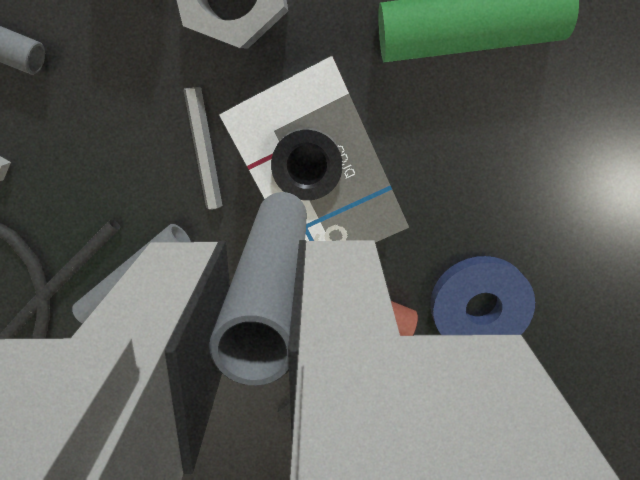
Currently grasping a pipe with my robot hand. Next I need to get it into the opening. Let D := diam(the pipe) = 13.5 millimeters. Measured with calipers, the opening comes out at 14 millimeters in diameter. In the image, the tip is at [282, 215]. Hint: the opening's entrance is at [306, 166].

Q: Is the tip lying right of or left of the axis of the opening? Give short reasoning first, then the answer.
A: Tip at [282, 215], opening at [306, 166]
Gap along the axis ≈ 36.7 mm
Pushed straight in, it lands at [291, 183]
Its miss has a component of 15.0 px left
Scale that way ≈ 2.89 px/mm
Offset = 15.0 / 2.89 = 5.2 mm
=> Left

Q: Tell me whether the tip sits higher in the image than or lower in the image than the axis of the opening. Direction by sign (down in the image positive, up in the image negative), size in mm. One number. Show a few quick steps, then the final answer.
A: Tip at [282, 215], opening at [306, 166]
Gap along the axis ≈ 36.7 mm
Pushed straight in, it lands at [291, 183]
Its miss has a component of 17.6 px down in the image
Scale that way ≈ 2.84 px/mm
Offset = 17.6 / 2.84 = 6.2 mm
=> 6.2

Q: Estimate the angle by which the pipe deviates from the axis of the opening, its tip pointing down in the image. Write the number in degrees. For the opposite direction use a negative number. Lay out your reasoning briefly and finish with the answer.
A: Tip at [282, 215]
50 mm back along its center line: [263, 301]
If it were straight, that would be at [258, 298]
The difference has a component of 3.9 px down in the image
At about 4.88 px/mm, that's 3.9 / 4.88 = 0.8 mm
Its rear end leans asin(0.8 / 50) = 1° that way, so its tip points up in the image
=> -1

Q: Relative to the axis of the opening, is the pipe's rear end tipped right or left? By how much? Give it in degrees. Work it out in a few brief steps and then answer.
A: Tip at [282, 215]
50 mm back along its center line: [263, 301]
If it were straight, that would be at [258, 298]
The difference has a component of 4.4 px right
At about 5.43 px/mm, that's 4.4 / 5.43 = 0.8 mm
Its rear end leans asin(0.8 / 50) = 1° that way, so its tip points left
=> Right, 1°
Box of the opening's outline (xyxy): [286, 145, 326, 185]
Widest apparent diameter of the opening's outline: 41 px
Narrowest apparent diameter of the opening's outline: 40 px
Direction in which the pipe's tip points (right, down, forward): [0.01, -0.36, 0.93]
